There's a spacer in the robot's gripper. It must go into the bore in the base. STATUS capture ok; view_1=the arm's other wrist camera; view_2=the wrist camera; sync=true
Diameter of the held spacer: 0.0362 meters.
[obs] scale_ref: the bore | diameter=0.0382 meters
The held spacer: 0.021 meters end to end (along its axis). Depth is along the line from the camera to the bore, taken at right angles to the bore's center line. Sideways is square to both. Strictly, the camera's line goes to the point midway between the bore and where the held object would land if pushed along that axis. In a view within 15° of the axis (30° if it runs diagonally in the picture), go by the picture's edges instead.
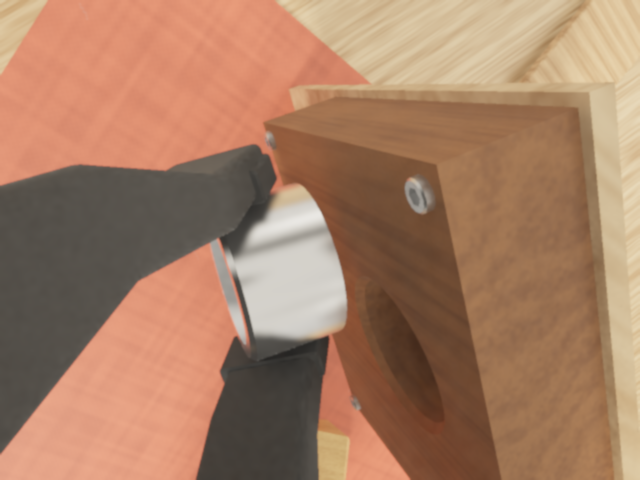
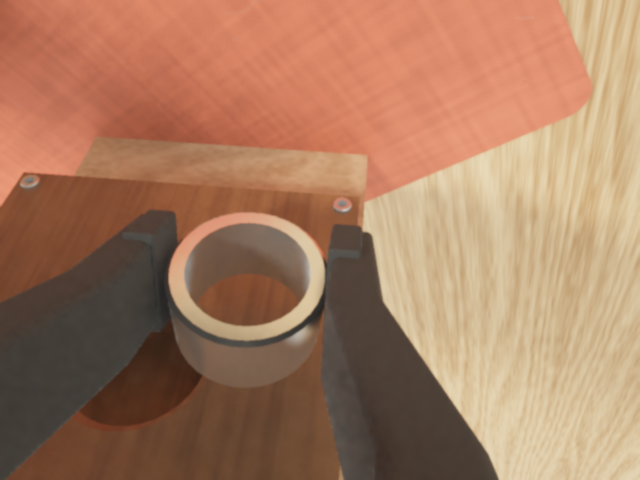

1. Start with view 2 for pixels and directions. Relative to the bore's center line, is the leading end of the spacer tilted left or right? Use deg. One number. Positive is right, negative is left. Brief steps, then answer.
Leading end at x=248, y=319
20 mm back along its center line: x=248, y=274
If it were straight, that would be at x=239, y=272
The difference has a component of 7.7 px right
At about 4.51 px/mm, that's 7.7 / 4.51 = 1.7 mm
Its back end leans asin(1.7 / 20) = 5° that way, so its leading end points left
Final answer: -5
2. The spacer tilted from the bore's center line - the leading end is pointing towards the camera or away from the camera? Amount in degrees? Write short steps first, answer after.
Leading end at x=248, y=319
20 mm back along its center line: x=248, y=274
If it were straight, that would be at x=239, y=272
The difference has a component of 4.6 px towards the camera
At about 3.65 px/mm, that's 4.6 / 3.65 = 1.3 mm
Its back end leans asin(1.3 / 20) = 4° that way, so its leading end points away from the camera
Final answer: 4° away
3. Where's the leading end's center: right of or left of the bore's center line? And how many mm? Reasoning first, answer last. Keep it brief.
Leading end at x=248, y=319, bore at x=135, y=351
Gap along the axis ≈ 10.8 mm
Pushed straight in, it lands at x=252, y=339
Its miss has a component of 113.2 px right
Scale that way ≈ 3.92 px/mm
Offset = 113.2 / 3.92 = 28.9 mm
Final answer: 28.9 mm right
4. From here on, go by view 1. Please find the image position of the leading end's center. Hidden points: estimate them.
x=313, y=257
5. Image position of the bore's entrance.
x=394, y=353
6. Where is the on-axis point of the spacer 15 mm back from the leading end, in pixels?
x=253, y=276
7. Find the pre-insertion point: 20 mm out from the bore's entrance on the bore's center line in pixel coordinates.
x=323, y=389
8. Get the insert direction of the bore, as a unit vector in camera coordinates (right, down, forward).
[0.90, -0.37, 0.23]
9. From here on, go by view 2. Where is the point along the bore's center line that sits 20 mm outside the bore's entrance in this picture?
x=112, y=311
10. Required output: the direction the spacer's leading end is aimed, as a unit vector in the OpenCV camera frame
[-0.11, 0.62, 0.78]
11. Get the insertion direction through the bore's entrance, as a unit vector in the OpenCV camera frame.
[0.00, 0.64, 0.77]
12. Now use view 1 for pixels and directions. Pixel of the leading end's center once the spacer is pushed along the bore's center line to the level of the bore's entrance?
x=354, y=240
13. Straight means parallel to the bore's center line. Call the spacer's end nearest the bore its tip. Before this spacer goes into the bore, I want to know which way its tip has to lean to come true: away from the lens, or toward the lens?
Toward the lens
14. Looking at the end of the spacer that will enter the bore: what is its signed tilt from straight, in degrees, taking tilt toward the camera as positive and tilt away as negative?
-4°
